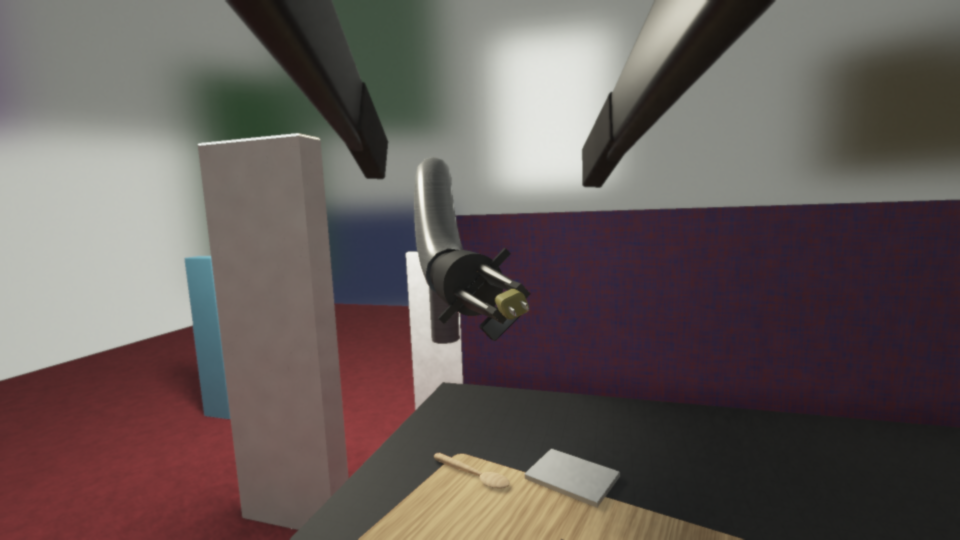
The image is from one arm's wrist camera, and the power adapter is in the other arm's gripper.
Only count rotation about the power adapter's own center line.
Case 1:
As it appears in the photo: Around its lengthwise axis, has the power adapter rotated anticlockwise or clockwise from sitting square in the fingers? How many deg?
clockwise, 21°
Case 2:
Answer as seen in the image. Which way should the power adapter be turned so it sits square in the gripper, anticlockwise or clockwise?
anticlockwise
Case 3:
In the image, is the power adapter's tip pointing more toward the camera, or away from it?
toward
